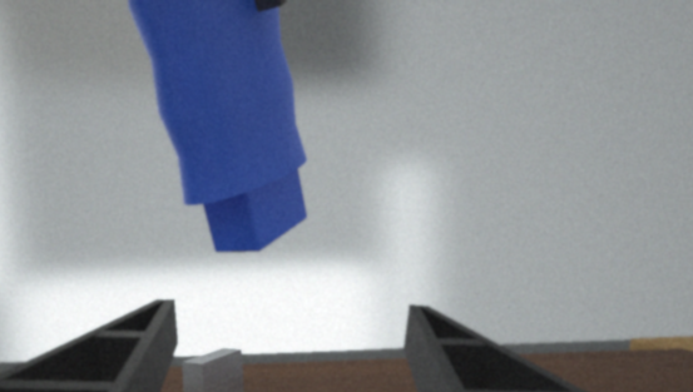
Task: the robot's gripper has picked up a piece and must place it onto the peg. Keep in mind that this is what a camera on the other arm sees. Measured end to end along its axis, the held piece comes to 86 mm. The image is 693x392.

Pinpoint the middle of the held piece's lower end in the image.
(263, 234)
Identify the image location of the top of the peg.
(213, 355)
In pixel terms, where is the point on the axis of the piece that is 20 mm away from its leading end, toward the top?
(242, 141)
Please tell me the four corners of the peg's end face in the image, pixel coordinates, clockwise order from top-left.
(182, 361), (223, 347), (241, 348), (201, 363)
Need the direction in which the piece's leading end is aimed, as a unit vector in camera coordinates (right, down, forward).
[0.19, 0.90, 0.39]
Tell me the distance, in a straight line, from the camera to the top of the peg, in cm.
12.6 cm
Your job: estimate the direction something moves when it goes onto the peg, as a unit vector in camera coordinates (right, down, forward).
[0.03, 0.99, 0.11]
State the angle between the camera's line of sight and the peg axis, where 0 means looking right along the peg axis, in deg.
77.7
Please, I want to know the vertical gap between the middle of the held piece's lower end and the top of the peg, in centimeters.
2.81
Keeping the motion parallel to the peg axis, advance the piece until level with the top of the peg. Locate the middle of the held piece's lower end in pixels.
(269, 359)
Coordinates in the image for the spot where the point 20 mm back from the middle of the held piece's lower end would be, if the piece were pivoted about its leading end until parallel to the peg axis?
(259, 140)
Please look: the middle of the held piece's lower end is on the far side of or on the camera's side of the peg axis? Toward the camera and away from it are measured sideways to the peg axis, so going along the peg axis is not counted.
Camera's side
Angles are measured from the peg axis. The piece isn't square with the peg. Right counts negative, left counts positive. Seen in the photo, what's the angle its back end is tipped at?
10.9°
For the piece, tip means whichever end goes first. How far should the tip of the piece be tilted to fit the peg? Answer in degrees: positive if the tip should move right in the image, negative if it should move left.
-10.9°
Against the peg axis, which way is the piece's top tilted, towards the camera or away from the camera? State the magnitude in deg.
15.5° towards
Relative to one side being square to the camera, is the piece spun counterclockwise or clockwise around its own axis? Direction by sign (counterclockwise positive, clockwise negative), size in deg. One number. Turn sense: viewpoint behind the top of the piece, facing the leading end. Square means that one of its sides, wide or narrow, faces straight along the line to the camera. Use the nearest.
-34.4
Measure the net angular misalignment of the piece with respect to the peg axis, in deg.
18.9
